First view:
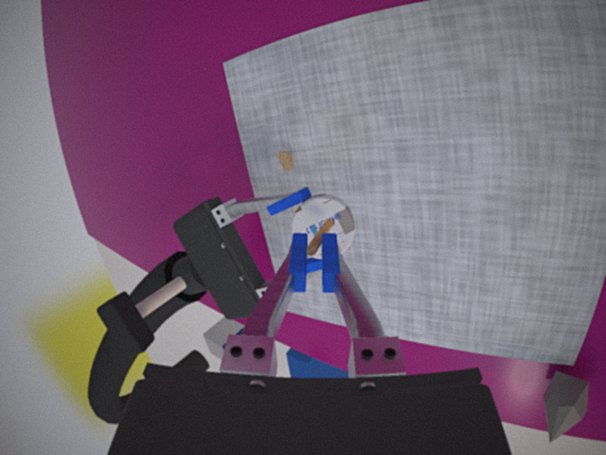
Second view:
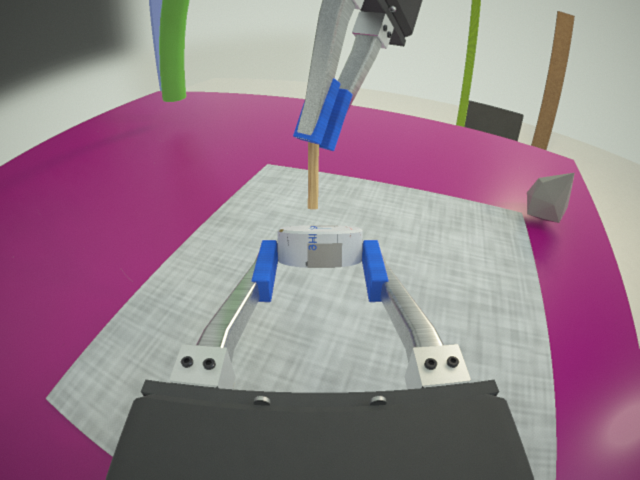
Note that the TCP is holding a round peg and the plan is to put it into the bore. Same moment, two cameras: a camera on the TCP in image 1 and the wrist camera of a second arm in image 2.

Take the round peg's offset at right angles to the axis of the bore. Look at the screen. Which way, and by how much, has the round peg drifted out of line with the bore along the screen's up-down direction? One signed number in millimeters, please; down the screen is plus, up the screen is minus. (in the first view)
-2.3 mm
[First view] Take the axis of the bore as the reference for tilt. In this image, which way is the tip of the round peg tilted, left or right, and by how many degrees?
Right, 9 degrees
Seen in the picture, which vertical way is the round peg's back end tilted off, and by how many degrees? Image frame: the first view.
Down, 6°
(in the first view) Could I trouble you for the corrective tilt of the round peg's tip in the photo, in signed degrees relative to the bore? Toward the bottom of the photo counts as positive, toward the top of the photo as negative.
+6°
